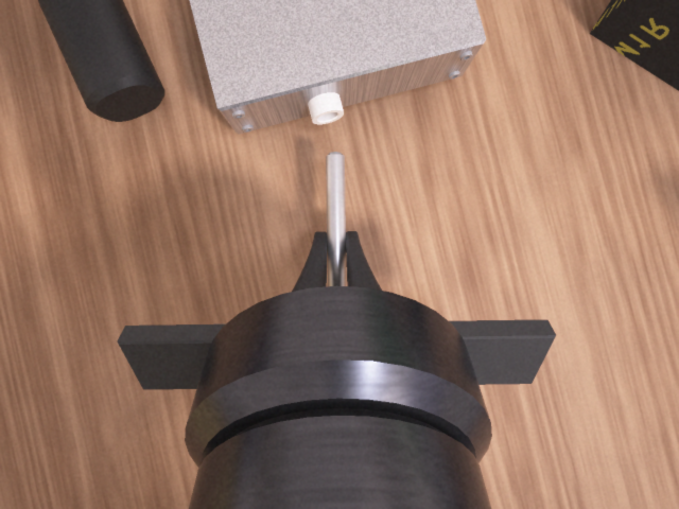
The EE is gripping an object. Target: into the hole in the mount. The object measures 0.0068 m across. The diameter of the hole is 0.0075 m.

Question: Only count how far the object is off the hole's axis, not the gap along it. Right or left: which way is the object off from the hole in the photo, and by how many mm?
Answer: Left, 0.9 mm

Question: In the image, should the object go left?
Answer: No

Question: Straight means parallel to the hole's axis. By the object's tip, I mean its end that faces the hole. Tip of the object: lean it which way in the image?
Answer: Left
